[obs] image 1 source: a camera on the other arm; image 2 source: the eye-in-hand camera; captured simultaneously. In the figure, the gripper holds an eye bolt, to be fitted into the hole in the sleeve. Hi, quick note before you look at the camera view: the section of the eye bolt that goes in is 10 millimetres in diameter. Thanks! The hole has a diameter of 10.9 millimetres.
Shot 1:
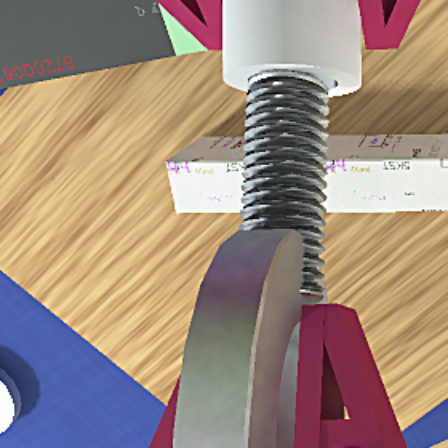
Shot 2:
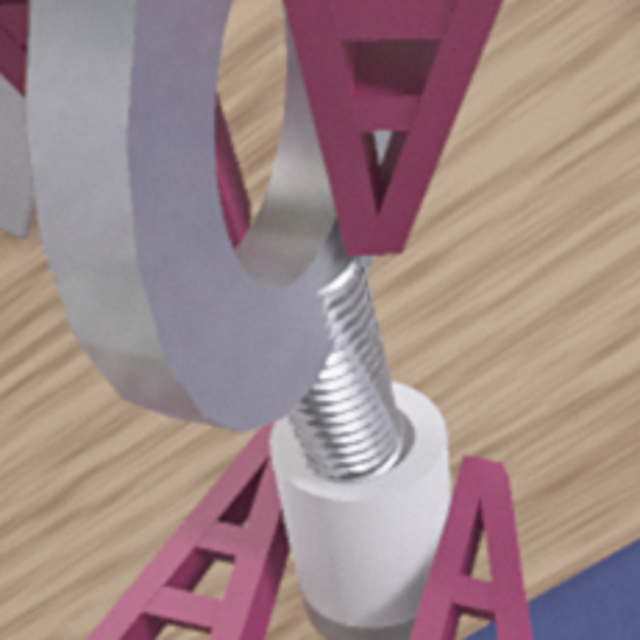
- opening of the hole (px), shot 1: [293, 82]
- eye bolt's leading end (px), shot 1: [288, 86]
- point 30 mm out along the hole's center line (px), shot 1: [296, 323]
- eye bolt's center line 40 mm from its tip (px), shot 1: [275, 421]
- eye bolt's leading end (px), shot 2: [352, 444]
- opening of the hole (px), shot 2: [358, 437]
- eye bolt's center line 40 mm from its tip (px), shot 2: [258, 113]
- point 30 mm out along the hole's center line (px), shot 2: [322, 166]
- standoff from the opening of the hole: 1.0 mm
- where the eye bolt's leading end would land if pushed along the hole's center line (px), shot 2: [353, 451]
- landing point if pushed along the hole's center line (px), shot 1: [288, 78]
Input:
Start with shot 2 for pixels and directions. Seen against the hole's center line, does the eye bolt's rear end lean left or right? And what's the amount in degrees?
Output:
left, 4 deg
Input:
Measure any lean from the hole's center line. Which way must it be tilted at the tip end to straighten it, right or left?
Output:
left
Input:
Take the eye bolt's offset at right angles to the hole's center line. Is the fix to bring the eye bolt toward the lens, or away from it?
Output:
Away from the lens, 1.9 mm.
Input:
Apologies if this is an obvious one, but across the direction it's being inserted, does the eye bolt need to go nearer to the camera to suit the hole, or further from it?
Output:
further
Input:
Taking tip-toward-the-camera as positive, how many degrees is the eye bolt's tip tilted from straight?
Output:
-10 degrees
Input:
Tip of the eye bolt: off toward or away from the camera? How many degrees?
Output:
Away, 10°
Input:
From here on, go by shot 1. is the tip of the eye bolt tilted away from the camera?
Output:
yes
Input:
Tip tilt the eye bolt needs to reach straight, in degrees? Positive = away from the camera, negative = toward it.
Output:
-11°
